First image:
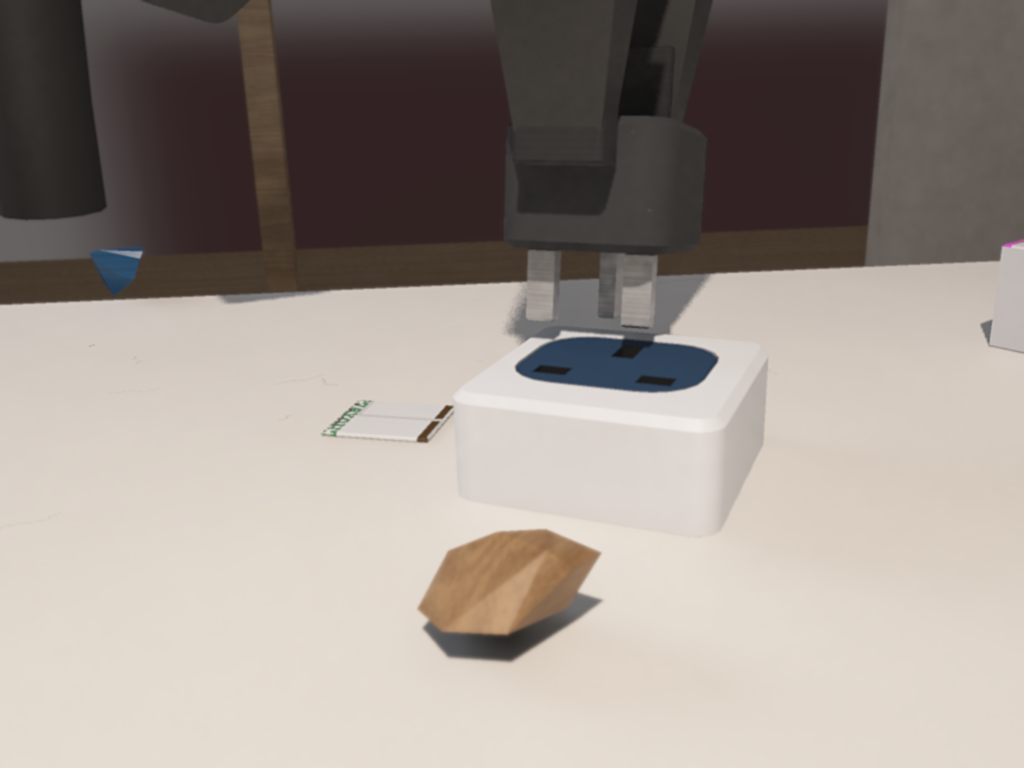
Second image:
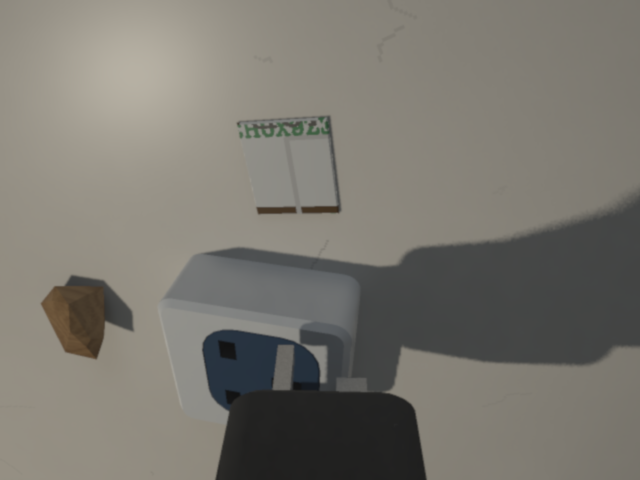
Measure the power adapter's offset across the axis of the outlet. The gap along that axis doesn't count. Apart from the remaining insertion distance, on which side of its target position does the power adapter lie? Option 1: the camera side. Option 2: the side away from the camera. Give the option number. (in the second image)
1

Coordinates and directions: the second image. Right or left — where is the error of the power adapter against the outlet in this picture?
Right

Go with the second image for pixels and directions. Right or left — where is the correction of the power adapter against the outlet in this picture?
Left

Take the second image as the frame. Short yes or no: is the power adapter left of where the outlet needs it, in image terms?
No

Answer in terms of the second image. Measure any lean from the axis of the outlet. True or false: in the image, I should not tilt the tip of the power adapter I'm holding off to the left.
True

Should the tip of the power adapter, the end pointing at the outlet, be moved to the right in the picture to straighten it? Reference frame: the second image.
Yes

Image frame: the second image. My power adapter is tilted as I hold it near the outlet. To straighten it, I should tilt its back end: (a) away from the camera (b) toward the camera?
a
